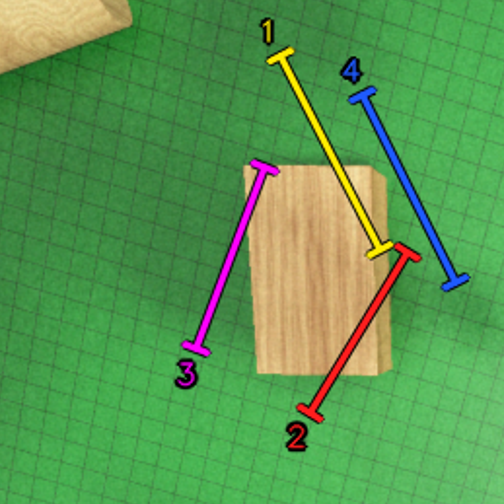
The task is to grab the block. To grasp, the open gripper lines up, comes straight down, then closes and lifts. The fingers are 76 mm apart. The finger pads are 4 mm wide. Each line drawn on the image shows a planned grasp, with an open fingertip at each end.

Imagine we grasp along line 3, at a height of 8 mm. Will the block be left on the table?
Yes
